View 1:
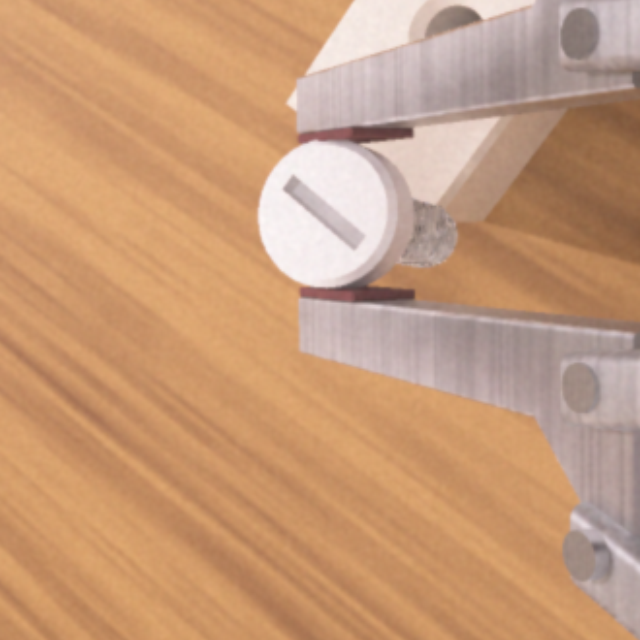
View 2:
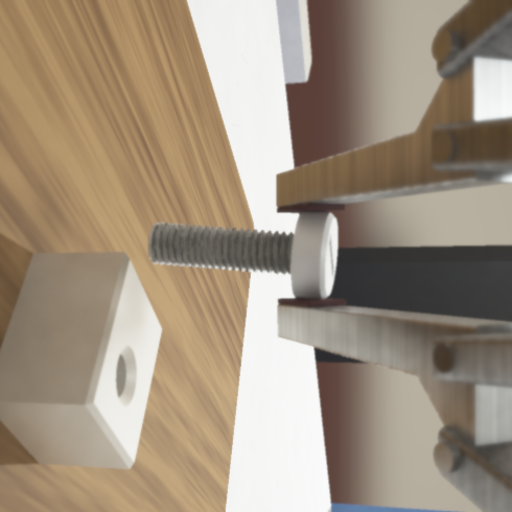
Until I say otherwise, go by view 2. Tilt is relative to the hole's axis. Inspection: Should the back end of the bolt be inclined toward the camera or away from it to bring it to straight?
The back end should be inclined 1.9° away from the camera.
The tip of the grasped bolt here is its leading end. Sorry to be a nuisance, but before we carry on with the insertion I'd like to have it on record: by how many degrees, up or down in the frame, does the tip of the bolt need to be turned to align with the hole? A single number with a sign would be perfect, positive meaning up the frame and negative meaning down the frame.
-5.4°
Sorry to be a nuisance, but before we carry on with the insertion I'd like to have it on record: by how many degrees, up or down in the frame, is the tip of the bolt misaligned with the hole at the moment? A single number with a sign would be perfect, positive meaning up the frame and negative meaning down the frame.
+5.4°
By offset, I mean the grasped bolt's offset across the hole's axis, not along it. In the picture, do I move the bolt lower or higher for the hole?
Move it lower in the picture.
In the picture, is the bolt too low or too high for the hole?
It's too high in the picture.
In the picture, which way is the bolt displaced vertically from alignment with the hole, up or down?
Up
